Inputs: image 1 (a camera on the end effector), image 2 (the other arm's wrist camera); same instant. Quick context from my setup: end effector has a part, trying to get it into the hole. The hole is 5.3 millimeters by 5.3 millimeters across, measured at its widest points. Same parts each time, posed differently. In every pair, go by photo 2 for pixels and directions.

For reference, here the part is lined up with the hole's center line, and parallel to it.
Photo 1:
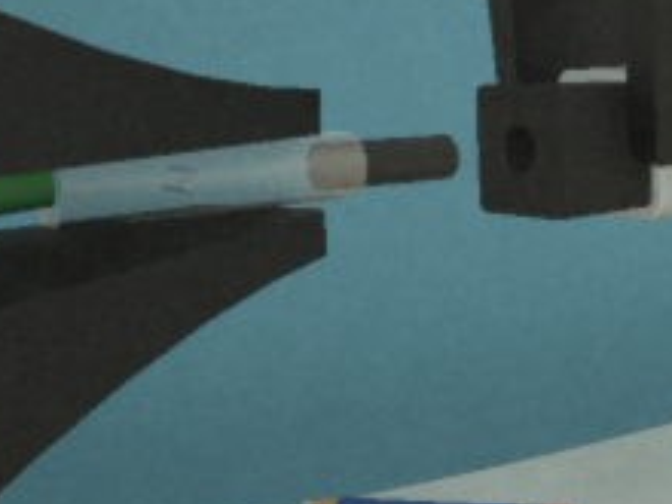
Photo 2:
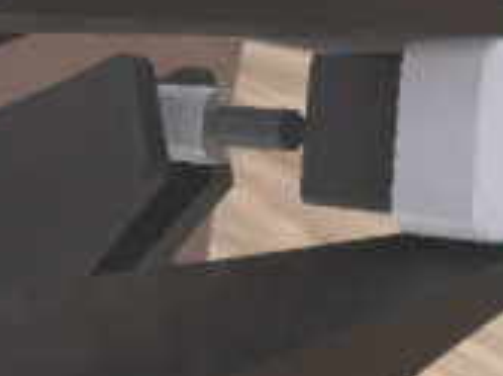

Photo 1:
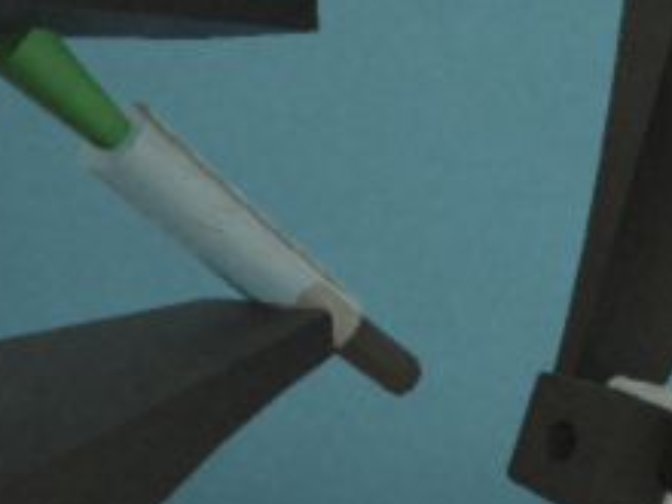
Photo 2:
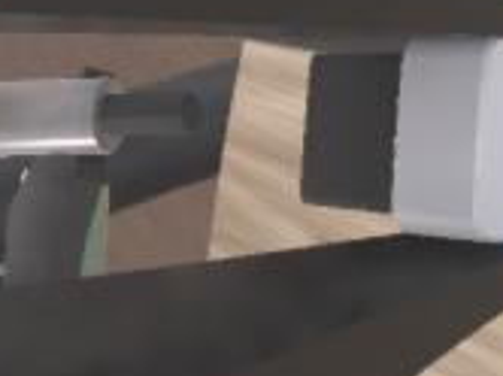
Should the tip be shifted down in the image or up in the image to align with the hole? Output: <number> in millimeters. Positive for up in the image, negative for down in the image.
-1
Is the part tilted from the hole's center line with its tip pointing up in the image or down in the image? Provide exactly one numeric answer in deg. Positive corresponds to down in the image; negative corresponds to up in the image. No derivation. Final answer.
-4
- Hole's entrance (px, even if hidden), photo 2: (354, 134)
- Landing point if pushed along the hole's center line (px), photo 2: (330, 119)

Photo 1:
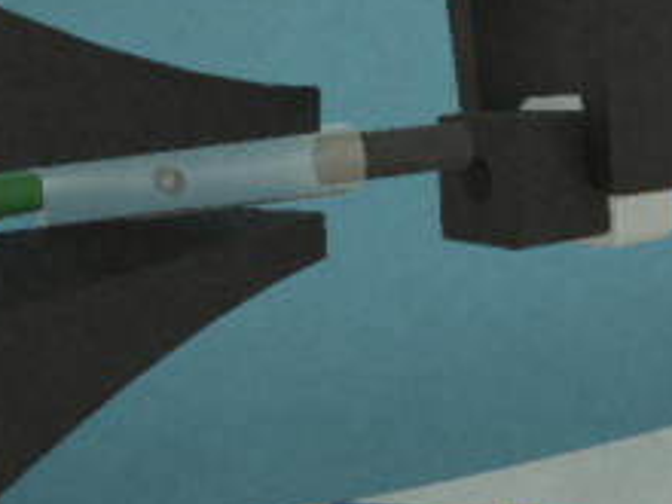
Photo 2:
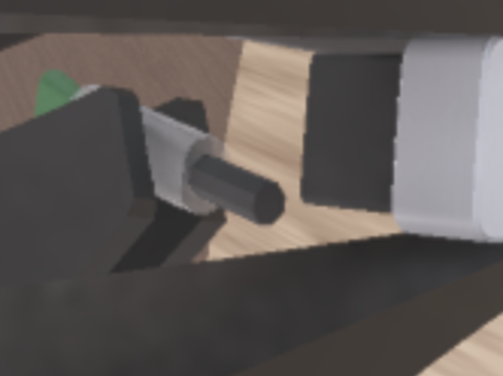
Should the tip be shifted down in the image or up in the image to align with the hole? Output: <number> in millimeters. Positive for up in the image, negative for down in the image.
8
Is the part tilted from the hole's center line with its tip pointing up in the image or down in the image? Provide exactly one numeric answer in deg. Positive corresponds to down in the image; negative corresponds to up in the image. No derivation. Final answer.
10
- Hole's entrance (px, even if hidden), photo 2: (354, 134)
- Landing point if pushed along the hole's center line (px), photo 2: (318, 210)

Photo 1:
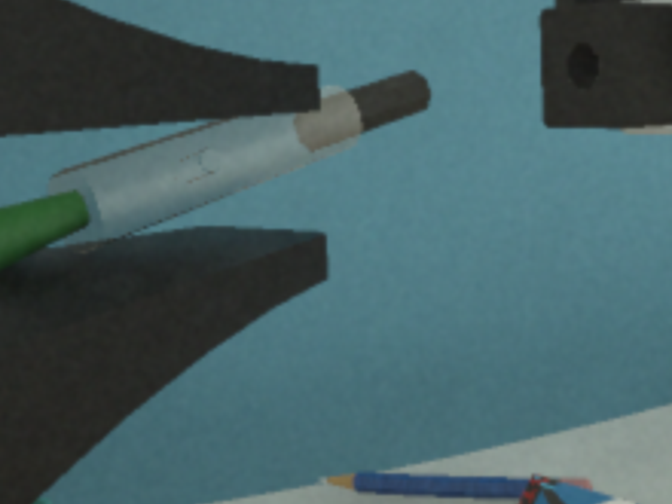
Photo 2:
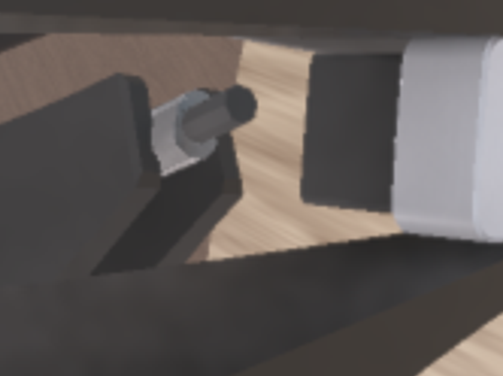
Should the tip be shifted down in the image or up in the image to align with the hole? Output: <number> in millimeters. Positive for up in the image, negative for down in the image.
-3
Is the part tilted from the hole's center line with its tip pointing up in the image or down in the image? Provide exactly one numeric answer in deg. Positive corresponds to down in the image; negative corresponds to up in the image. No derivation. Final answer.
-12
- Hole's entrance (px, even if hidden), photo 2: (354, 134)
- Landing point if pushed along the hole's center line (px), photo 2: (371, 109)

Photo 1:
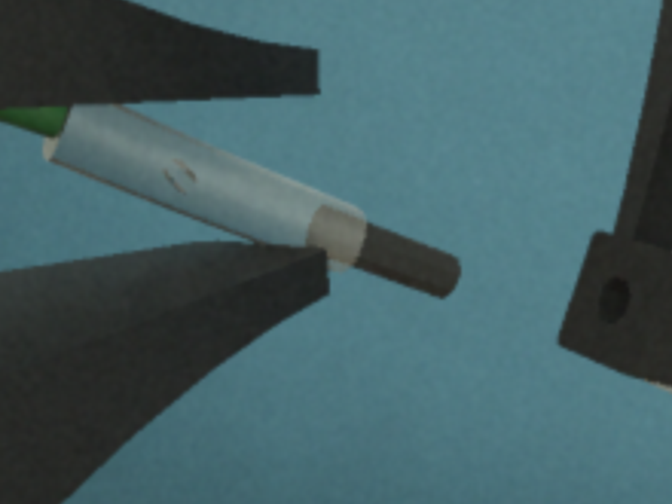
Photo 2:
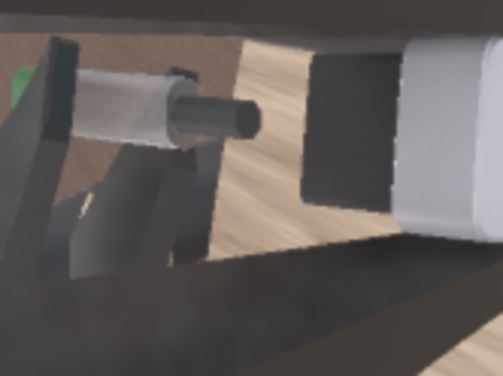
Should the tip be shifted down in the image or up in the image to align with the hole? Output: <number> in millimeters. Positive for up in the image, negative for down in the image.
-1
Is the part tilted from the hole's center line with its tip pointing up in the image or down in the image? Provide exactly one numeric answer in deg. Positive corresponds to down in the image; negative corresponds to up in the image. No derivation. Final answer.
1
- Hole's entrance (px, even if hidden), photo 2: (354, 134)
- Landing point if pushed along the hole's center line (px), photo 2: (374, 126)
